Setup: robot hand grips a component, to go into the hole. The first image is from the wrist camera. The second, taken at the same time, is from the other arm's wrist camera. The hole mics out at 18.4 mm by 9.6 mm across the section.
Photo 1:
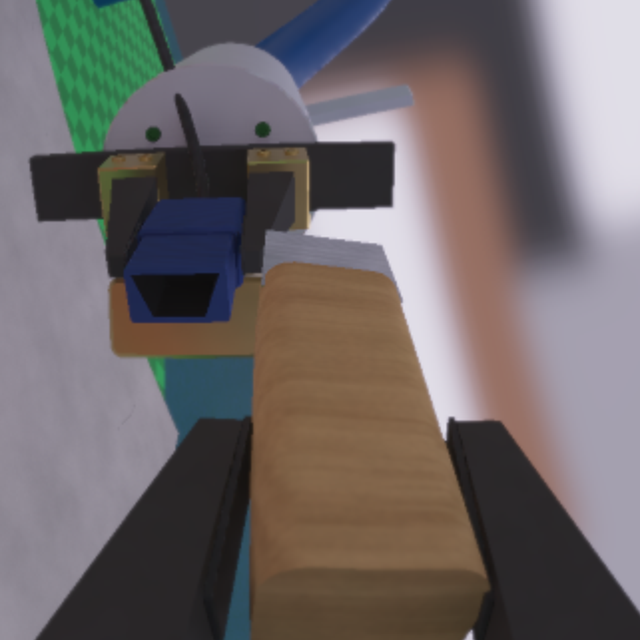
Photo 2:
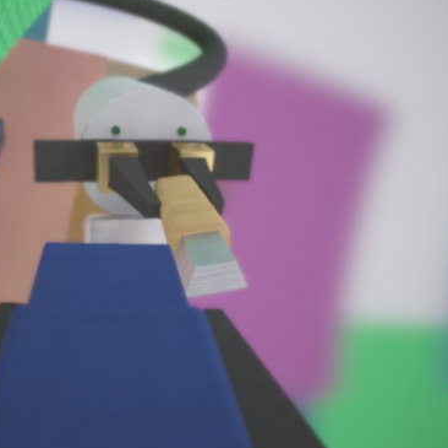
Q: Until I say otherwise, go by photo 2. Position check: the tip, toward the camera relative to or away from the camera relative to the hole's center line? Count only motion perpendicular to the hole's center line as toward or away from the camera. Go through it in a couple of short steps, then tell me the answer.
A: Tip at (215, 278), hole at (106, 275)
Gap along the axis ≈ 23.3 mm
Pushed straight in, it lands at (243, 339)
Its miss has a component of 100.5 px away from the camera
Scale that way ≈ 4.08 px/mm
Offset = 100.5 / 4.08 = 24.6 mm
=> Away
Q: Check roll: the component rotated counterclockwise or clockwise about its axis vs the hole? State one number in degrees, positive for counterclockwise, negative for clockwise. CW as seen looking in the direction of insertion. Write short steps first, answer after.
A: Across its tip, its midline runs from (184, 284) to (245, 273)
Matched to the hole, that would run from (184, 279) to (245, 277)
So it's rolled about 9° clockwise
=> -9
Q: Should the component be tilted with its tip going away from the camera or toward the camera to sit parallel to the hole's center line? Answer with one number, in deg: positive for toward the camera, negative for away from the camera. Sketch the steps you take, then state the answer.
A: Tip at (215, 278)
50 mm back along its center line: (180, 204)
If it were straight, that would be at (180, 204)
The difference has a component of 0.0 px away from the camera
At about 2.47 px/mm, that's 0.0 / 2.47 = 0.0 mm
Its tail end leans asin(0.0 / 50) = 0° that way
=> 0
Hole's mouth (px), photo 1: (176, 295)
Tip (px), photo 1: (319, 263)
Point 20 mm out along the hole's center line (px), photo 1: (158, 346)
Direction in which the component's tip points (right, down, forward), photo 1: [-0.10, -0.34, 0.93]
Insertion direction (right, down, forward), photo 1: [-0.10, -0.34, 0.93]
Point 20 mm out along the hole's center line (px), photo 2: (106, 225)
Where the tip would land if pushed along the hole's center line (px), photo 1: (314, 214)
